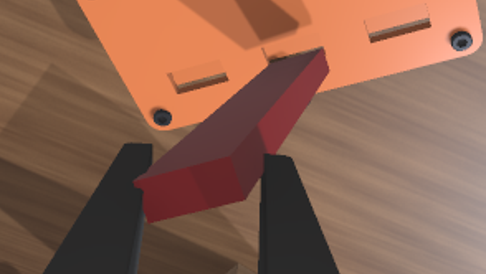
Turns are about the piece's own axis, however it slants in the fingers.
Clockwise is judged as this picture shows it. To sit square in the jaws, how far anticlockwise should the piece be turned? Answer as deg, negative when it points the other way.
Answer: -24
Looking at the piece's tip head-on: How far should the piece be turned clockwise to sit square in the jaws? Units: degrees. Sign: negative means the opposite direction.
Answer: -24
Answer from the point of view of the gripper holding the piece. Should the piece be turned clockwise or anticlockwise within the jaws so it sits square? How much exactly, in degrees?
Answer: clockwise, 24°
